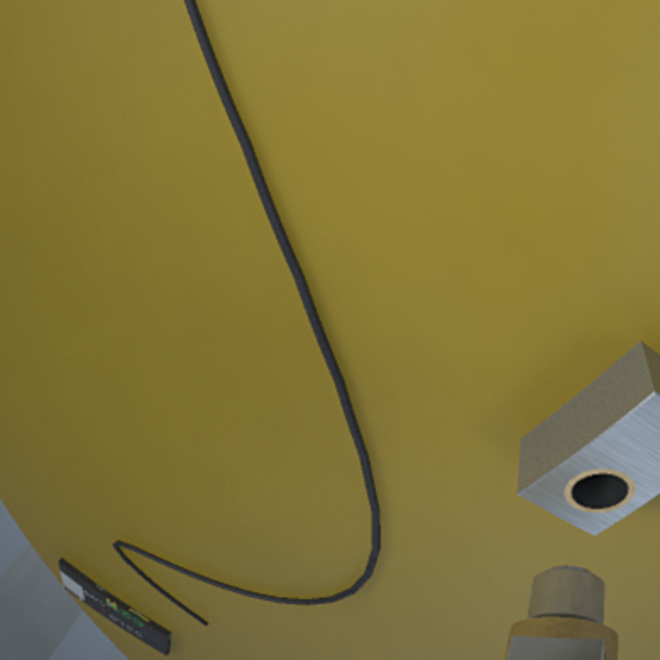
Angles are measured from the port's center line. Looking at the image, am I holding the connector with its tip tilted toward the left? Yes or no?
No

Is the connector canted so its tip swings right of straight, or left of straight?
Right

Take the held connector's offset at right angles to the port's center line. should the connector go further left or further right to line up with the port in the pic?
further right

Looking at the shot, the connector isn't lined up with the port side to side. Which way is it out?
Left

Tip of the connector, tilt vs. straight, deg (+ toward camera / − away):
6°

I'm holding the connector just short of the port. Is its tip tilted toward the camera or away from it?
Toward the camera.

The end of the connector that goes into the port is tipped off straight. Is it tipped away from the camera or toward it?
toward

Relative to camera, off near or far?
Near

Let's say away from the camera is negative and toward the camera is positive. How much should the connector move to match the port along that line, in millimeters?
-7.1 mm
